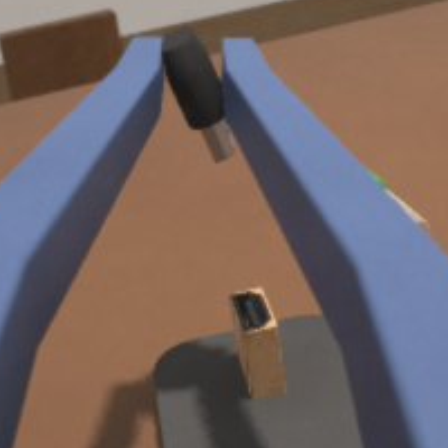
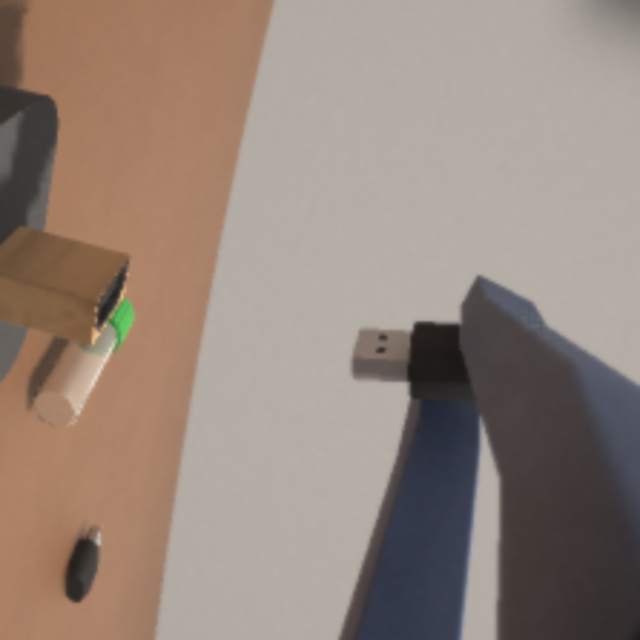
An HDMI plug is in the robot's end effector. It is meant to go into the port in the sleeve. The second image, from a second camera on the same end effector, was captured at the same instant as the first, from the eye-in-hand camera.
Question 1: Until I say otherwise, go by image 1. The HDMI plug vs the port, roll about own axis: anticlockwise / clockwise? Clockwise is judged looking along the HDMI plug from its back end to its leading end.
Clockwise
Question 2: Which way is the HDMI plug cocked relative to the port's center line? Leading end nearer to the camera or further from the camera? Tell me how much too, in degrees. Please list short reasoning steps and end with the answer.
If it were straight, the HDMI plug would be seen about 69° from end-on
It's seen about 67° from end-on
Its back end leans 69 - 67 = 2° nearer to the camera, so its leading end points further from the camera
So: Further, 2°
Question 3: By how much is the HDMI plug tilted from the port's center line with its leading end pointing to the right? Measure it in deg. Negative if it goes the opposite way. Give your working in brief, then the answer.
Leading end at (224, 146)
20 mm back along its center line: (187, 65)
If it were straight, that would be at (209, 58)
The difference has a component of 22.6 px to the left
At about 4.81 px/mm, that's 22.6 / 4.81 = 4.7 mm
Its back end leans asin(4.7 / 20) = 14° that way, so its leading end points to the right
So: 14
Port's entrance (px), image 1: (251, 309)
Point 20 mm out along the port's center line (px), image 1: (240, 235)
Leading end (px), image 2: (355, 355)
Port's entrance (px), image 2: (111, 298)
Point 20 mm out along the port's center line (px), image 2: (230, 330)
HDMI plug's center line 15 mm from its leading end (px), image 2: (447, 360)
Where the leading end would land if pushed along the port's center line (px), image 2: (116, 291)
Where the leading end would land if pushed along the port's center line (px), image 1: (249, 303)
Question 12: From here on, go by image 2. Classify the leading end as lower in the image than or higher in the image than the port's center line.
Higher
